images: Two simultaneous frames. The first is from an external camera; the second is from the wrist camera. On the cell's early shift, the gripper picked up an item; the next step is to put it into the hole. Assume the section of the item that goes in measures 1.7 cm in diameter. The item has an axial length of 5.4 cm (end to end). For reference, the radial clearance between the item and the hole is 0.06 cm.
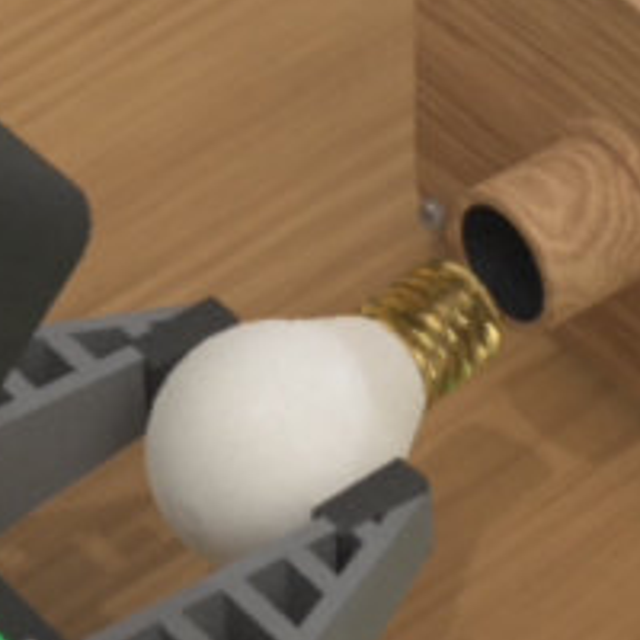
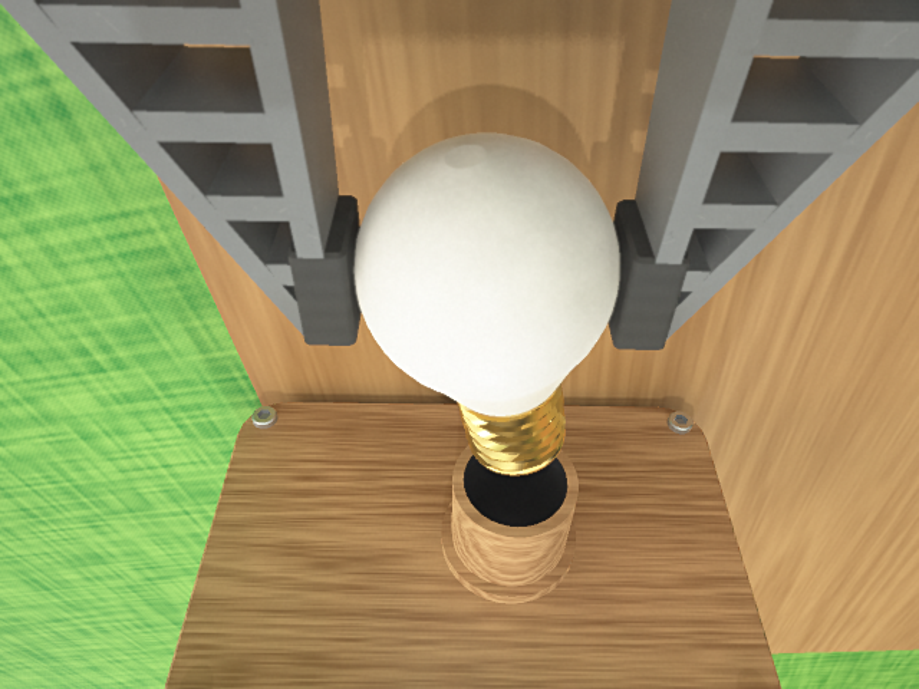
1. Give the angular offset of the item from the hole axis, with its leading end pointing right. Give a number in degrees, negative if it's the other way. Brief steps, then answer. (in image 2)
Leading end at (517, 435)
50 mm back along its center line: (471, 189)
If it were straight, that would be at (548, 179)
The difference has a component of 74.8 px left
At about 8.5 px/mm, that's 74.8 / 8.5 = 8.8 mm
Its back end leans asin(8.8 / 50) = 10° that way, so its leading end points right
Answer: 10
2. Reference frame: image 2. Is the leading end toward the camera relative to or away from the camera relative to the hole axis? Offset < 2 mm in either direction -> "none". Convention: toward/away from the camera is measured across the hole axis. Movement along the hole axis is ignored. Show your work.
Image 2: leading end at (517, 435), hole at (515, 480)
Image 1: leading end at (458, 308), hole at (502, 263)
Let g be the gap along the axis, d the offset away from image 2's camera, and s the offset to the right in image 2
s ≈ -0.7 mm
In image 2 it looks 7.4 mm out along the axis: 0.55 g + 0.83 d = 7.4
In image 1 it looks 8.2 mm out along the axis: 0.88 g + 0.41 d + 0.26 s = 8.2
Solving: g = 7.8 mm, d = 3.8 mm
Answer: away
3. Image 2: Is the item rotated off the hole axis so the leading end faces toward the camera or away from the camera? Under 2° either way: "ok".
away
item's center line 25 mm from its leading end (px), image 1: (338, 401)
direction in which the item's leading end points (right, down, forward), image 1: [0.62, -0.44, 0.65]
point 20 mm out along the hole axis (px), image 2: (524, 408)
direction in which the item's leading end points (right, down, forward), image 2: [0.16, 0.67, 0.73]
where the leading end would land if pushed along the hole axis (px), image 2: (513, 462)
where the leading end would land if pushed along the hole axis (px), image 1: (502, 283)
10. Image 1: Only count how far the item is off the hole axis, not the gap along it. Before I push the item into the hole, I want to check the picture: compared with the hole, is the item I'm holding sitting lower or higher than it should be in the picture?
lower
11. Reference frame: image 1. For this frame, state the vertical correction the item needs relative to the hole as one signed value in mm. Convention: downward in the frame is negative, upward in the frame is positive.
+2.5 mm
